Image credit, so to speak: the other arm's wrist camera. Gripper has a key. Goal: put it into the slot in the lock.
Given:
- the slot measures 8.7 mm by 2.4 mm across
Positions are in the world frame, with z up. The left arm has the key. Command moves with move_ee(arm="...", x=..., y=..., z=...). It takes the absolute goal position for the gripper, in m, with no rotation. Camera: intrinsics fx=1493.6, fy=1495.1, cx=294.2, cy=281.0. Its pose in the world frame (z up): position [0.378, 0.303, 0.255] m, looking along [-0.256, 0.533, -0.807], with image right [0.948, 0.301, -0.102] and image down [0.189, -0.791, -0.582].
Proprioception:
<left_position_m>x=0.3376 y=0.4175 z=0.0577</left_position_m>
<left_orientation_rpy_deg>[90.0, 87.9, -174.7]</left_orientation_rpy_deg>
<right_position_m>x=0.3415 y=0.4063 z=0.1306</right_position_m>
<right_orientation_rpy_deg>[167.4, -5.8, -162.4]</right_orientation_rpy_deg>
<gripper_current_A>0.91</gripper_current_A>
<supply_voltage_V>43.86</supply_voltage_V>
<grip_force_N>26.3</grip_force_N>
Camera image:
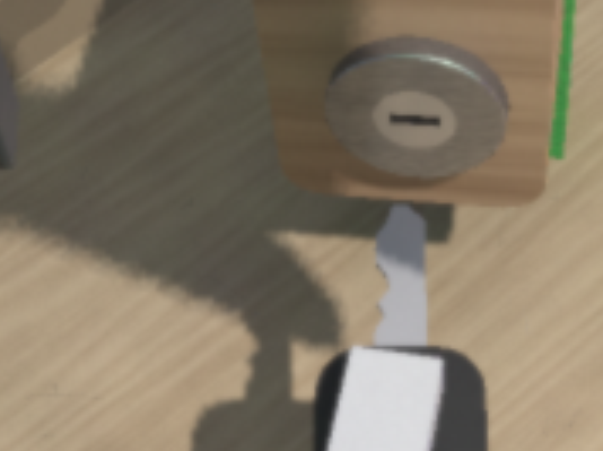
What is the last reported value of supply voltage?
43.86 V
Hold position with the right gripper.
move_ee(arm="right", x=0.3415, y=0.4063, z=0.1306)
